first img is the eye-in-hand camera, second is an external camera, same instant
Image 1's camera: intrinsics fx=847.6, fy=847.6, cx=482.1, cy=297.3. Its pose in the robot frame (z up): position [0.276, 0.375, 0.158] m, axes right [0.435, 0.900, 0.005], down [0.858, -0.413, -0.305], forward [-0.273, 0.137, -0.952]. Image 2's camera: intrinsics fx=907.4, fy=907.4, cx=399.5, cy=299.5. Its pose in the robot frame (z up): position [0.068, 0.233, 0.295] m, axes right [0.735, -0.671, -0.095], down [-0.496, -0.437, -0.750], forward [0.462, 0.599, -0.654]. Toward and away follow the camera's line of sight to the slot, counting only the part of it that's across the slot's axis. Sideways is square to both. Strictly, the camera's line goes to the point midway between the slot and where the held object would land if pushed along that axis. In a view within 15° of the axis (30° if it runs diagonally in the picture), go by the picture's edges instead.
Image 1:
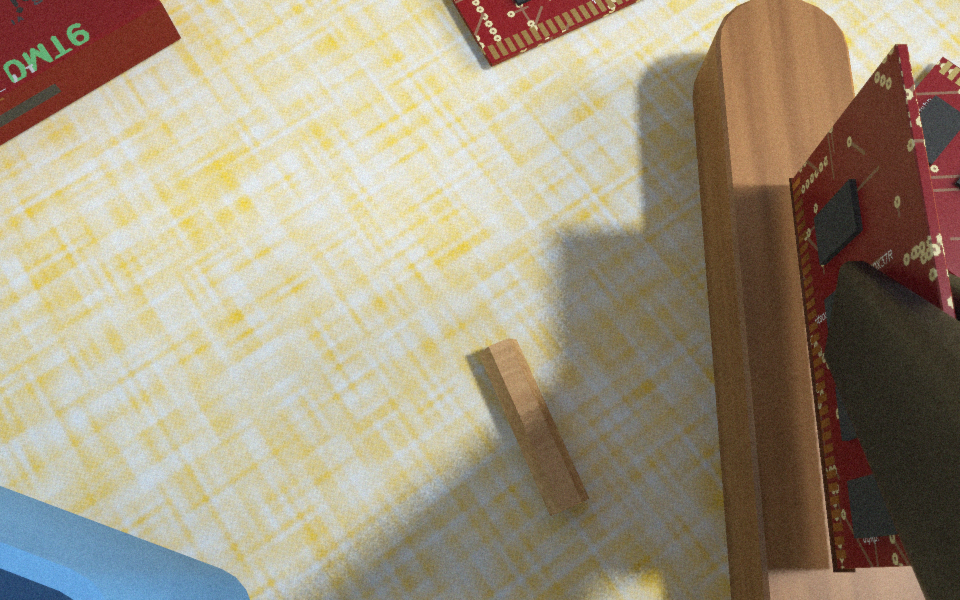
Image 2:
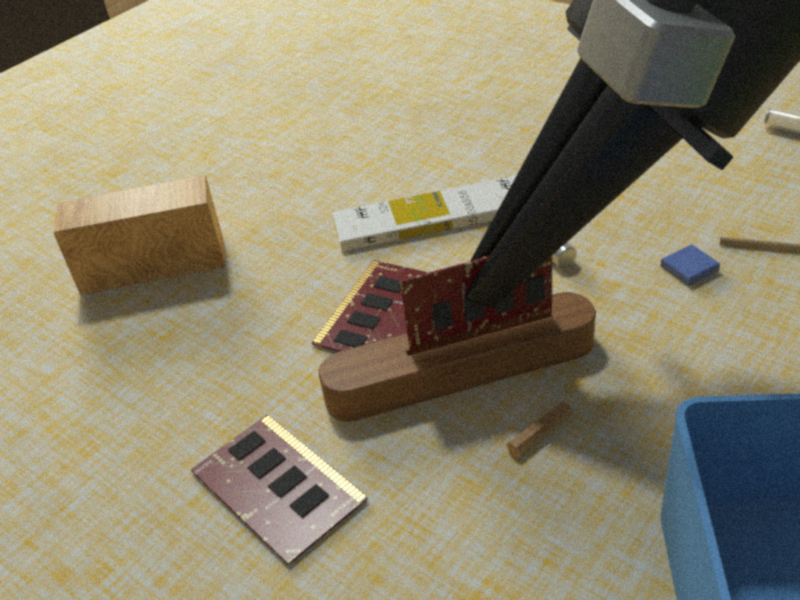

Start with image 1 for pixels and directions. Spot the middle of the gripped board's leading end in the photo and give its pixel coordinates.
(817, 360)
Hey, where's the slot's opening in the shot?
(819, 361)
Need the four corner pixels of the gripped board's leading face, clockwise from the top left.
(791, 186), (800, 186), (846, 560), (836, 560)
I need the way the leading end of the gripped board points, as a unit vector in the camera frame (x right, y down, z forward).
[0.00, 0.32, 0.95]
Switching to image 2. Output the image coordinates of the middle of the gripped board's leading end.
(481, 331)
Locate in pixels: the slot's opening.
(479, 333)
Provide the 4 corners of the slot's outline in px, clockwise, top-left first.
(405, 350), (549, 311), (553, 316), (407, 356)
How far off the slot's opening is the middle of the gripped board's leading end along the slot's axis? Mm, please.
2.0 mm
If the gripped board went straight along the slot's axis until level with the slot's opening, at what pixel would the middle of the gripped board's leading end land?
(481, 335)
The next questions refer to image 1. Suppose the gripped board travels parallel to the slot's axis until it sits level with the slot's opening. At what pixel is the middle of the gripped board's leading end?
(812, 363)
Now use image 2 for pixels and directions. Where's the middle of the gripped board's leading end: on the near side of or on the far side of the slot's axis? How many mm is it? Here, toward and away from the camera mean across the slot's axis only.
1.1 mm to the near side
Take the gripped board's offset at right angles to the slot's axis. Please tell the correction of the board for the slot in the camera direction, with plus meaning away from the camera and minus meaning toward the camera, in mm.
+1.1 mm
